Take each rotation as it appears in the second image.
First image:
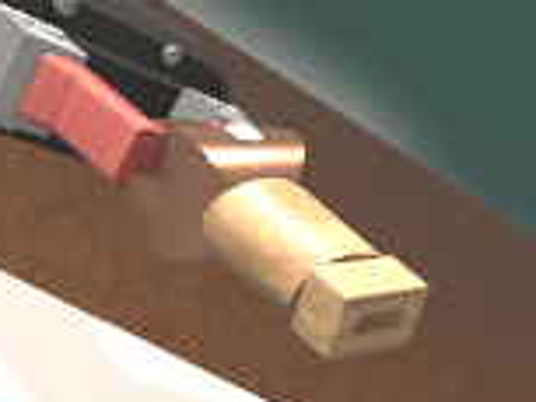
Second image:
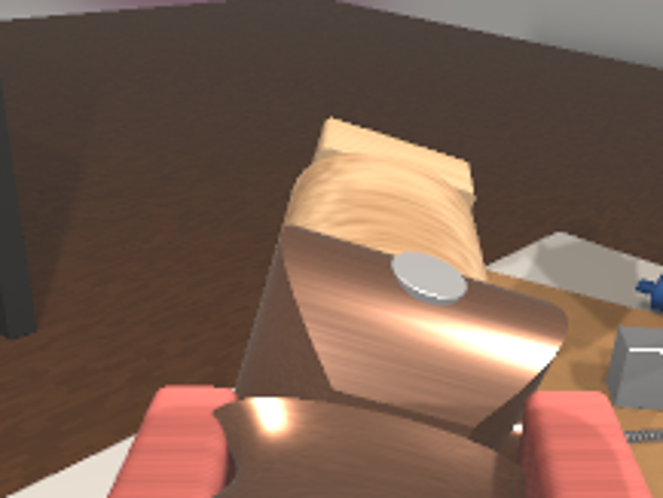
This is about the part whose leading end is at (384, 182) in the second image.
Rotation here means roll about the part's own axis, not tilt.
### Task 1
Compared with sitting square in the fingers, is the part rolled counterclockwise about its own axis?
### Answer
No
